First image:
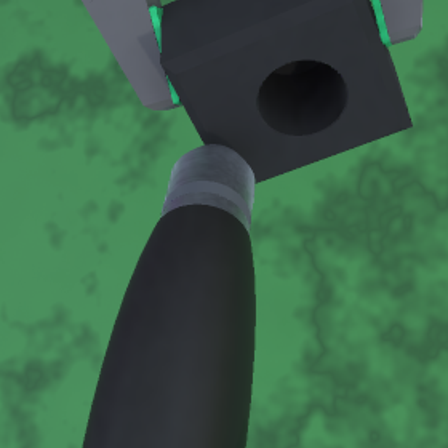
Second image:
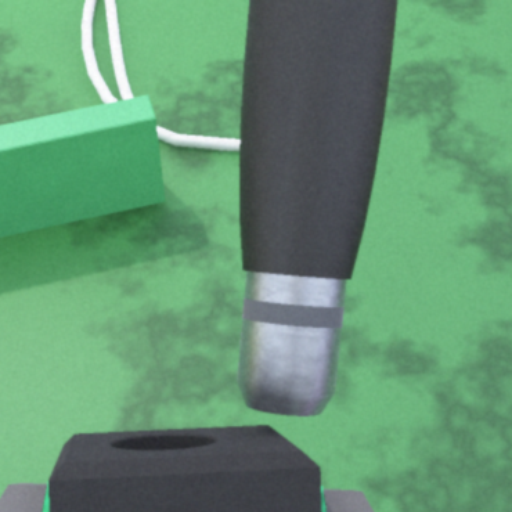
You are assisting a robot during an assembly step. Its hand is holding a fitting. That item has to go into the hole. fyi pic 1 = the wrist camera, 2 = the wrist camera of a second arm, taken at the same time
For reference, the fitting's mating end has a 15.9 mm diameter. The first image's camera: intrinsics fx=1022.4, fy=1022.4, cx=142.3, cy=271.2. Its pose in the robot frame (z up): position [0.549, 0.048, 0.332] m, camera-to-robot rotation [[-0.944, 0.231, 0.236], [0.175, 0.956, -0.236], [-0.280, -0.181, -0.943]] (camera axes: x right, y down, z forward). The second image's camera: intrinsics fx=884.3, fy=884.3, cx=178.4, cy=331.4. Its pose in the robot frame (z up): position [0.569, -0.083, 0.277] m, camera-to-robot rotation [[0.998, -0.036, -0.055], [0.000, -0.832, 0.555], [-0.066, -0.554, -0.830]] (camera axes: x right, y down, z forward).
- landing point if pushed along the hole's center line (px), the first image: (214, 160)
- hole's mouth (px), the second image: (163, 441)
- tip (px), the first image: (214, 171)
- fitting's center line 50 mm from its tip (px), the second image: (313, 93)

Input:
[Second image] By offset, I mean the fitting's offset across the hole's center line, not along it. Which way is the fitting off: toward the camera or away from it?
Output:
Away from the camera, 7.7 mm.

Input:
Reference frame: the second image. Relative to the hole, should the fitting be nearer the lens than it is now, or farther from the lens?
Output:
Nearer

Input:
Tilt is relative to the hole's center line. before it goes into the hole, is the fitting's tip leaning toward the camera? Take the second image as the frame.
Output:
no

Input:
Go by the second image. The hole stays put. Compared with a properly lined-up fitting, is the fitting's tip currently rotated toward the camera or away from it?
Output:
The tip is rotated 4° away from the camera.
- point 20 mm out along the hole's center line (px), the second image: (158, 311)
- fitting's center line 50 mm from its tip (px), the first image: (179, 361)
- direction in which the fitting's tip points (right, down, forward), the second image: [-0.08, 0.99, 0.10]
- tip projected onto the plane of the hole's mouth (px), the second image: (284, 430)
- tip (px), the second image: (283, 408)
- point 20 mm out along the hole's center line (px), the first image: (313, 165)

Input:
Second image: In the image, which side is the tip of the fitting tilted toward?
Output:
Left

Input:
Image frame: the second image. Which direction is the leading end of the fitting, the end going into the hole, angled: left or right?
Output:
left
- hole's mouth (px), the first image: (302, 99)
